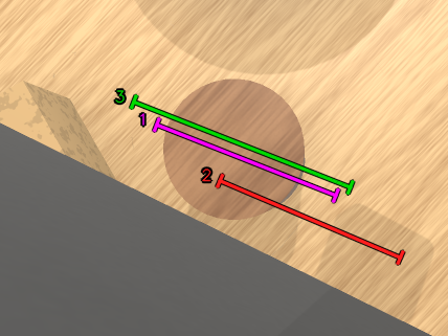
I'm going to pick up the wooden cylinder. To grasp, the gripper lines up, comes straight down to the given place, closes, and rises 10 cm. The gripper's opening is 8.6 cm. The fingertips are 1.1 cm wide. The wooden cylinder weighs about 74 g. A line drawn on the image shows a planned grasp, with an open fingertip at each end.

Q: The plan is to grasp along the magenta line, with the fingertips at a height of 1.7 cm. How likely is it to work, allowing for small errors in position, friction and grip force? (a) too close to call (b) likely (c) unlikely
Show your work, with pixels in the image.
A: Open fingertips: [156, 124] and [335, 195]
Way in: clear.
The fingers overlap it by 4.4 cm from their tips.
Width at the pads: 5.0 cm
Once gripped, the pads press on it head-on.
Weight: about 74 g
Center of mass: [244, 155], 0.2 cm horizontally from the middle of where it's gripped
The pads can hold that.
Answer: b
